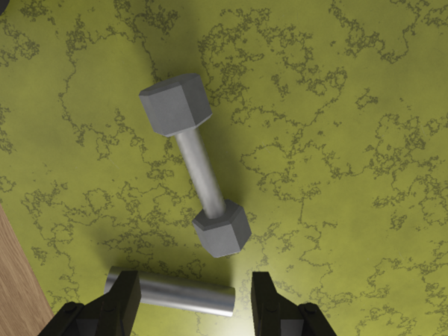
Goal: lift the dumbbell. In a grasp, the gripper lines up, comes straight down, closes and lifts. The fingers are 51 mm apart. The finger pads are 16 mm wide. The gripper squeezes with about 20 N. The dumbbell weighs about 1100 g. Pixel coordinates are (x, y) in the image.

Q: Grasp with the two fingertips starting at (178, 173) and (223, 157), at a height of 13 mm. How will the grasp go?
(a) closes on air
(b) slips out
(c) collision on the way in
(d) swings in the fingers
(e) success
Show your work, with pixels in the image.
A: Way in: clear.
The fingers overlap it by 25 mm from their tips.
Width at the pads: 24 mm
Once gripped, the pads press on it head-on.
Weight: about 1100 g
Center of mass: (201, 171), 2 mm horizontally from the middle of where it's gripped
The pads can hold that.
Answer: e
